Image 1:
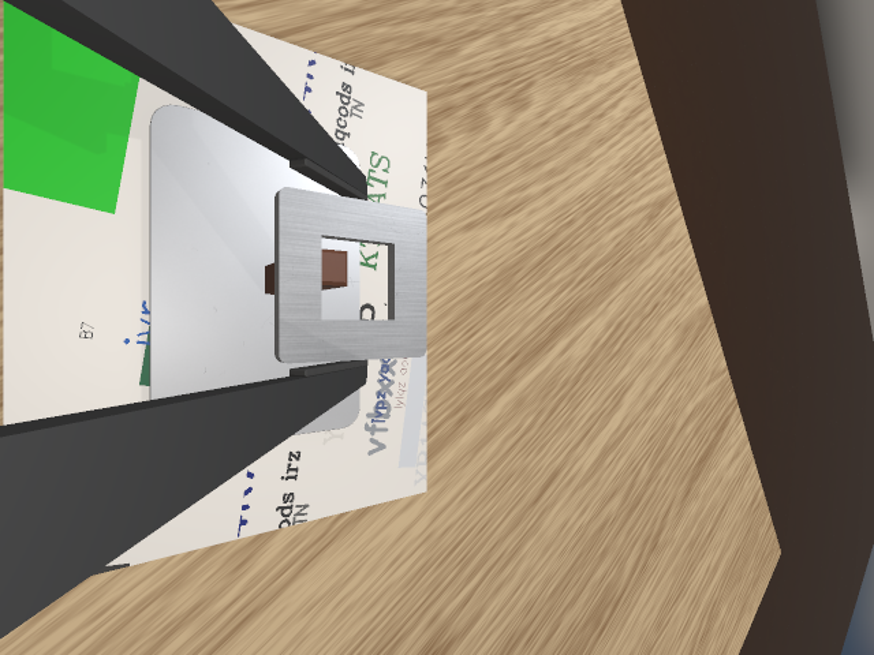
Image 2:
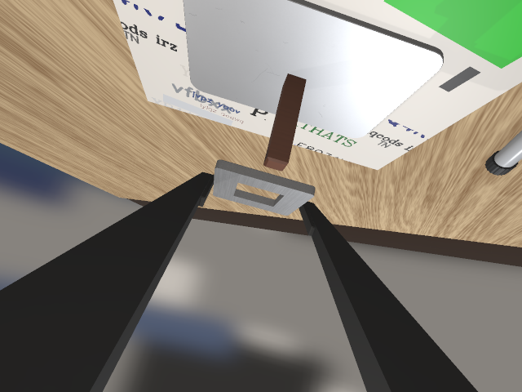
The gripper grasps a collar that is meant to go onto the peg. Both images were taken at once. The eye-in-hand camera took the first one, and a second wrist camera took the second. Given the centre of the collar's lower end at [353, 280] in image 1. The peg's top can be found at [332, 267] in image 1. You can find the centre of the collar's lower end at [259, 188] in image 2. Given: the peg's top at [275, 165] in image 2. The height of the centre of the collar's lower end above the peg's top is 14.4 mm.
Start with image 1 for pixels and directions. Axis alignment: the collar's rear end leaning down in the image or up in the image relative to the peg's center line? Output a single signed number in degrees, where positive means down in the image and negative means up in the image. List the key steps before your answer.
Leading end at [353, 280]
10 mm back along its center line: [369, 278]
If it were straight, that would be at [369, 278]
The difference has a component of 0.0 px up in the image
At about 3.65 px/mm, that's 0.0 / 3.65 = 0.0 mm
Its rear end leans asin(0.0 / 10) = 0° that way
Answer: 0
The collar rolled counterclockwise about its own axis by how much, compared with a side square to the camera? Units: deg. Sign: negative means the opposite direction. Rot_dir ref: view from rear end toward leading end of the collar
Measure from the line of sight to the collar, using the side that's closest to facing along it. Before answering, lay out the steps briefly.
Across its leading end, its midline runs from [353, 202] to [353, 359]
Square to the camera, that would run from [337, 201] to [368, 356]
So it's rolled about 13° clockwise
Answer: -13
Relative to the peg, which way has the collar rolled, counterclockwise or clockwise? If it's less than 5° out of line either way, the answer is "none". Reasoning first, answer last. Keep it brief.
Across its leading end, its midline runs from [353, 202] to [353, 359]
Matched to the peg, that would run from [353, 202] to [353, 359]
So it's rolled about 0°
Answer: none
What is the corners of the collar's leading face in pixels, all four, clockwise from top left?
[274, 189], [418, 213], [419, 356], [274, 362]
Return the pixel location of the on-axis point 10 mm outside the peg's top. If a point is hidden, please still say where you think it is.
[345, 263]
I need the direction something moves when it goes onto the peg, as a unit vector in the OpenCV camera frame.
[-0.58, 0.00, 0.82]
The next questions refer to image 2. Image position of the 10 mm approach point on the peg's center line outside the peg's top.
[271, 182]
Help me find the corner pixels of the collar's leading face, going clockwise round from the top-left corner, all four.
[217, 158], [317, 186], [288, 209], [214, 189]
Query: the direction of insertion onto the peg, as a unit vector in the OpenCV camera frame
[0.23, -0.93, 0.31]
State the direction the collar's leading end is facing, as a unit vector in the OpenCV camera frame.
[0.22, -0.92, 0.31]
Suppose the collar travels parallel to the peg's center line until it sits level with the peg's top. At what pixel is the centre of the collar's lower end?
[265, 163]
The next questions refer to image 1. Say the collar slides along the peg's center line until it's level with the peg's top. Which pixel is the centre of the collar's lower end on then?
[333, 284]
